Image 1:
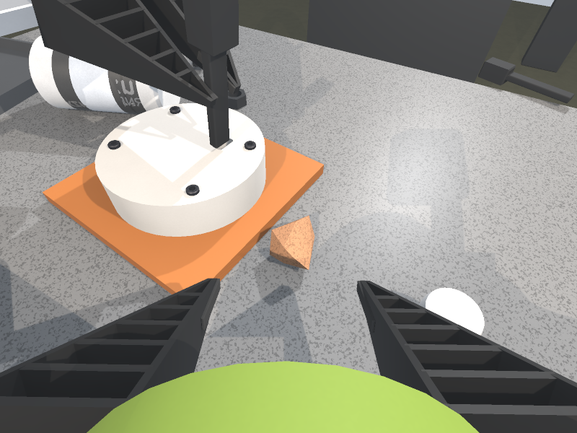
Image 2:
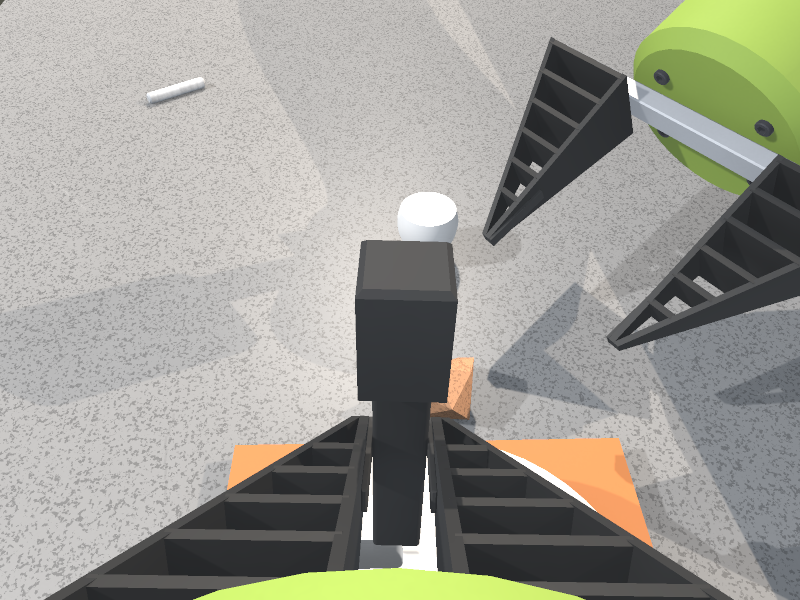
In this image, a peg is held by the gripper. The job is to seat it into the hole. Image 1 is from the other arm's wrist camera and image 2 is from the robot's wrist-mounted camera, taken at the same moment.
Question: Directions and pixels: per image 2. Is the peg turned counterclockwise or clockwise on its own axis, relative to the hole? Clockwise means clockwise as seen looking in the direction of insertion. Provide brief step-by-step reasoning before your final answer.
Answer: Across its lower end, its midline runs from [375, 535] to [417, 536]
Matched to the hole, that would run from [375, 535] to [417, 535]
So it's rolled about 2° clockwise
Answer: Clockwise
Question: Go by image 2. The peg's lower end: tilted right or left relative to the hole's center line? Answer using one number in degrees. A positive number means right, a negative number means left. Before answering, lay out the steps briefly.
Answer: Lower end at [396, 535]
50 mm back along its center line: [402, 372]
If it were straight, that would be at [397, 401]
The difference has a component of 5.8 px right
At about 6.2 px/mm, that's 5.8 / 6.2 = 0.9 mm
Its top leans asin(0.9 / 50) = 1° that way, so its lower end points left
Answer: -1
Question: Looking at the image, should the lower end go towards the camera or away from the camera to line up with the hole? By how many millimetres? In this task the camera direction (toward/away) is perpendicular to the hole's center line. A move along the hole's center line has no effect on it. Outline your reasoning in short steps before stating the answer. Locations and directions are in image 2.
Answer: Image 2: lower end at [396, 535], hole at [377, 553]
Image 1: lower end at [219, 142], hole at [222, 143]
Let g be the gap along the axis, d the offset away from image 2's camera, and s the offset to the right in image 2
s ≈ 4.1 mm
In image 2 it looks 3.4 mm out along the axis: 0.37 g + 0.93 d - 0.04 s = 3.4
In image 1 it looks 0.6 mm out along the axis: 0.81 g - 0.43 d - 0.4 s = 0.6
Solving: g = 4.0 mm, d = 2.3 mm
Answer: Towards, 2.3 mm
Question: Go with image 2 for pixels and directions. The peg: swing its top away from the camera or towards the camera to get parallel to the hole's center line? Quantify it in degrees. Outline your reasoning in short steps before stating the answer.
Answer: If it were straight, the peg would be seen about 23° from end-on
It's seen about 30° from end-on
Its top leans 30 - 23 = 7° away from the camera, so its lower end points towards the camera
Answer: Towards, 7°
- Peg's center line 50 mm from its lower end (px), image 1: [213, 45]
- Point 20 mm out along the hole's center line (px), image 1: [217, 109]
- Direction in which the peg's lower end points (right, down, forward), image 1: [-0.11, 0.59, 0.80]
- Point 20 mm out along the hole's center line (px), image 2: [375, 512]
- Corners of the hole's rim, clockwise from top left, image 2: [352, 540], [402, 539], [403, 567], [352, 569]
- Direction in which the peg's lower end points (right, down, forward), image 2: [-0.02, 0.78, 0.63]
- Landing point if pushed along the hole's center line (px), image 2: [396, 543]
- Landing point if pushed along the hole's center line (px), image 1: [220, 148]
